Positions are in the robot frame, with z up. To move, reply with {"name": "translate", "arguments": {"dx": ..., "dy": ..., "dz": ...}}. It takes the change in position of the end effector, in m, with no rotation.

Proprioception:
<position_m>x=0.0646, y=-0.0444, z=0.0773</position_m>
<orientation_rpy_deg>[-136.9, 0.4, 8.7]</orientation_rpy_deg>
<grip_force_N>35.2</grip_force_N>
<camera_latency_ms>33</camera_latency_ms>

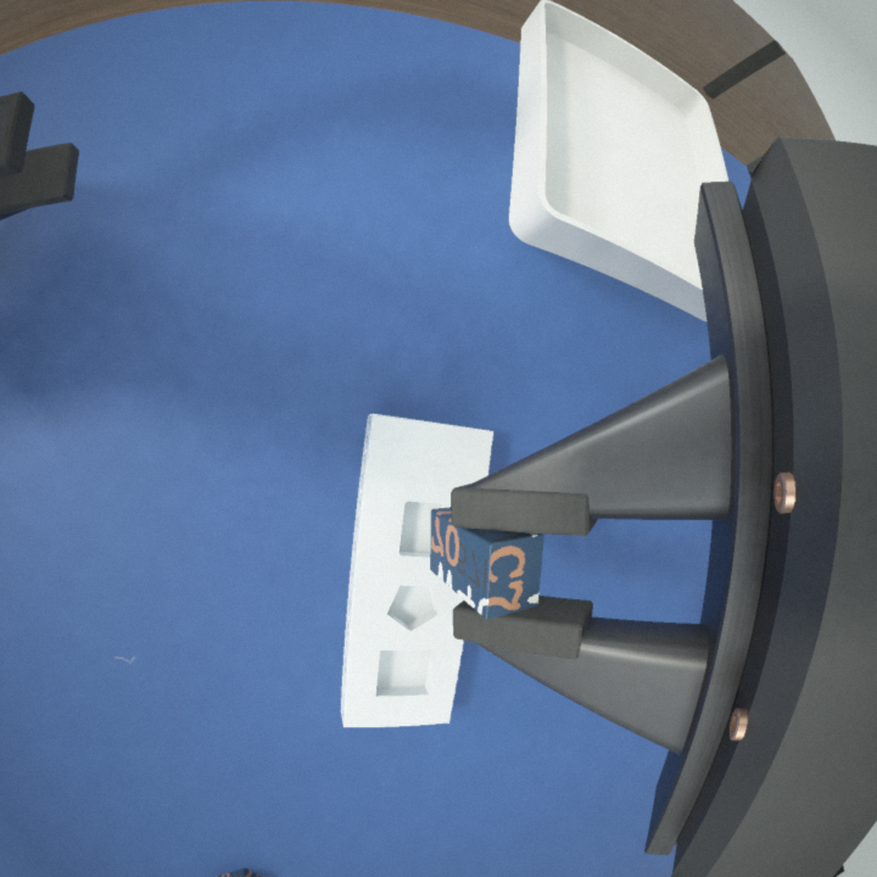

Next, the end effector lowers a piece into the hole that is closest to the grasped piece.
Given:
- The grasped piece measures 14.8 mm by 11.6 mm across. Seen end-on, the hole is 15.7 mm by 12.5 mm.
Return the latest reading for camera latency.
33 ms
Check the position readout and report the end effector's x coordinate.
0.0646 m
